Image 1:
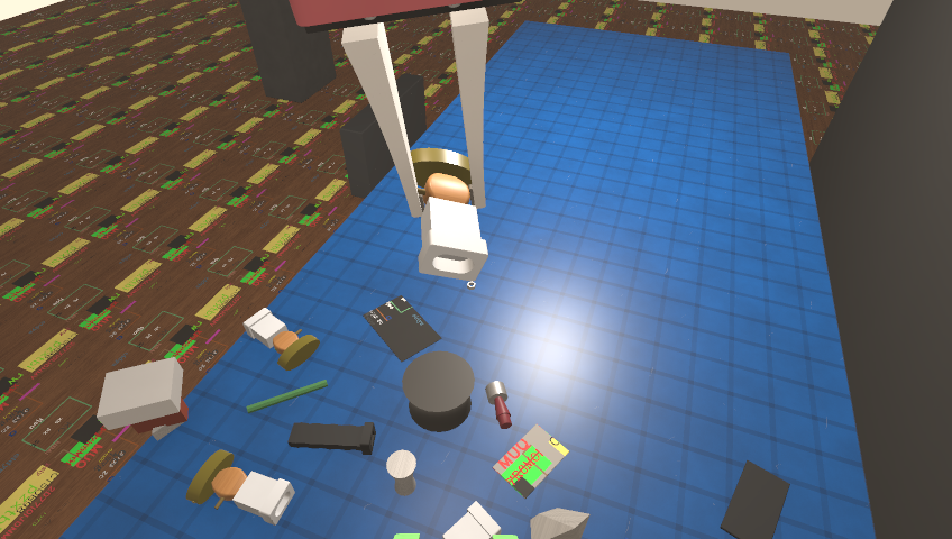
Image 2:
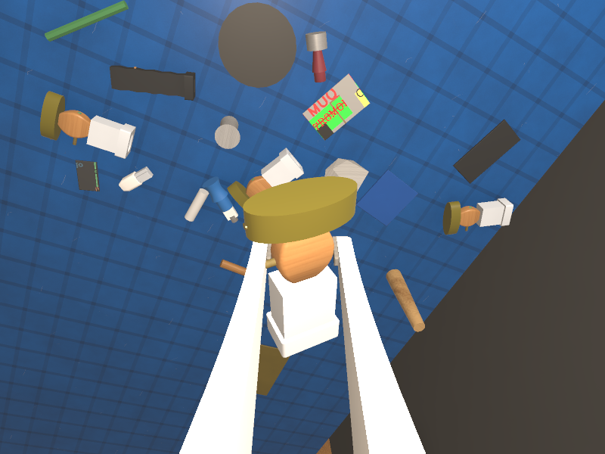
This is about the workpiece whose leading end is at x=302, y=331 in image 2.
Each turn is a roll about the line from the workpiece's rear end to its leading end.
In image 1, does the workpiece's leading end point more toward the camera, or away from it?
toward
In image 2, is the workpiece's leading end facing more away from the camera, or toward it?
away
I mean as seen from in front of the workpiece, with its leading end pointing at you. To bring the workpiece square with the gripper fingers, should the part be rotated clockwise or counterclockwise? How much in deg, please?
counterclockwise, 26°
